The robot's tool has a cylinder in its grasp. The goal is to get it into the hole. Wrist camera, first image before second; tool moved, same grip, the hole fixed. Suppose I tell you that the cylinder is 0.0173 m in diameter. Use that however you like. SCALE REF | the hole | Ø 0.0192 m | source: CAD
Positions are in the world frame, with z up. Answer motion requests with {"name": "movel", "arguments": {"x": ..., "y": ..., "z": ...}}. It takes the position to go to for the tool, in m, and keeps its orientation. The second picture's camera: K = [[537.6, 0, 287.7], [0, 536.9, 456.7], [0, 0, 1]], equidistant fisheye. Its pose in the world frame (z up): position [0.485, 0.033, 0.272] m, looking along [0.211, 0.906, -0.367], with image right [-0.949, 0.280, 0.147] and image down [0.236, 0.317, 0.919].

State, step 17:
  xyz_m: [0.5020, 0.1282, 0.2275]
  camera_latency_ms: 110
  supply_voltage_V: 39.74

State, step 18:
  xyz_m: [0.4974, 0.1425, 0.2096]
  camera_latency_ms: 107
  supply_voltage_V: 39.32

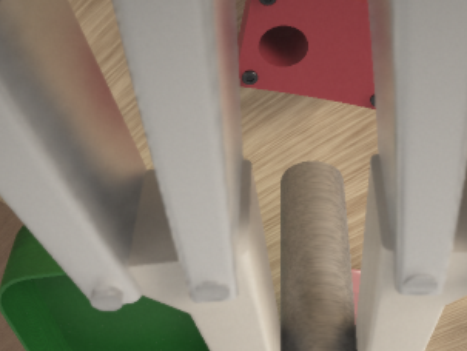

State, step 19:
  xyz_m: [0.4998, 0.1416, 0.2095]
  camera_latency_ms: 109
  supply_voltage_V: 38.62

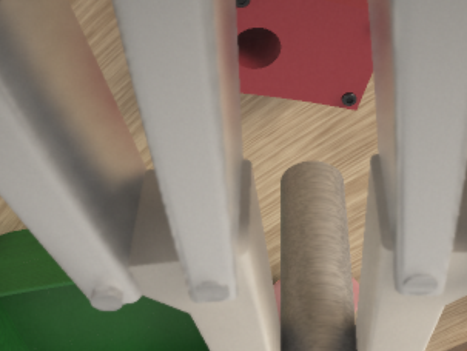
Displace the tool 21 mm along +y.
{"name": "movel", "arguments": {"x": 0.4998, "y": 0.1626, "z": 0.2095}}
